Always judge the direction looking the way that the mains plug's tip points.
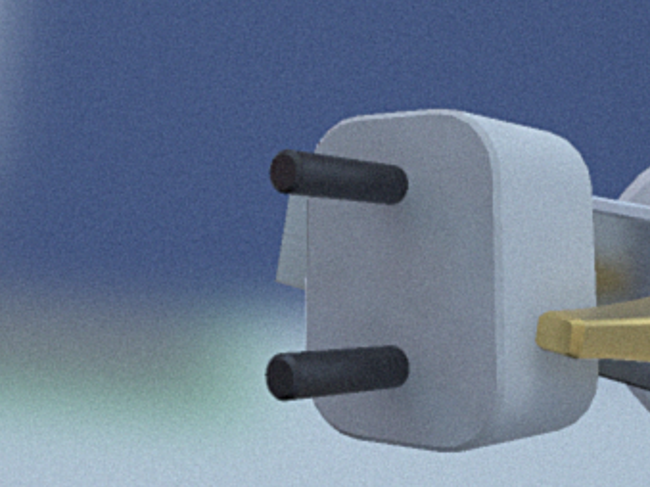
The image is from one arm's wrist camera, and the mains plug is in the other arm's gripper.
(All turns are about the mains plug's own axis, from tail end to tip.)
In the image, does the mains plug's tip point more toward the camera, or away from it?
Toward
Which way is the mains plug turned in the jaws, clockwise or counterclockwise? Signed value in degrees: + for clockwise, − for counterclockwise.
11
